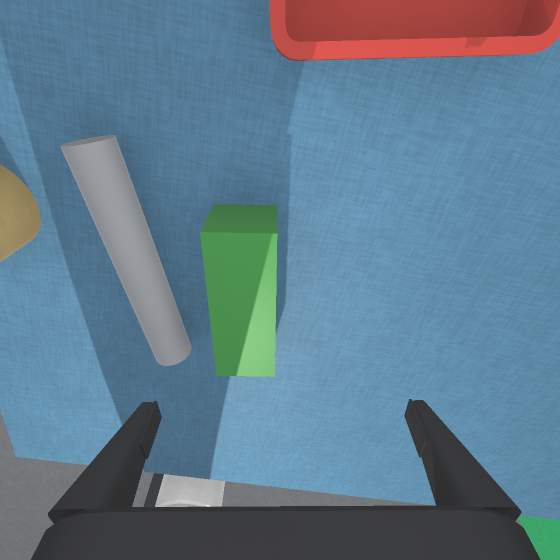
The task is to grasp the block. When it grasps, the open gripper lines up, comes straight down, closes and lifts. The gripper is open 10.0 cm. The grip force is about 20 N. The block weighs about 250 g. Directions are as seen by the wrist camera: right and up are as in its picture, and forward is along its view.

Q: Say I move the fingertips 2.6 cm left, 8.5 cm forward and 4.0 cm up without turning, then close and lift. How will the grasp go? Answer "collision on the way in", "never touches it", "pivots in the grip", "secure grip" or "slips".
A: never touches it
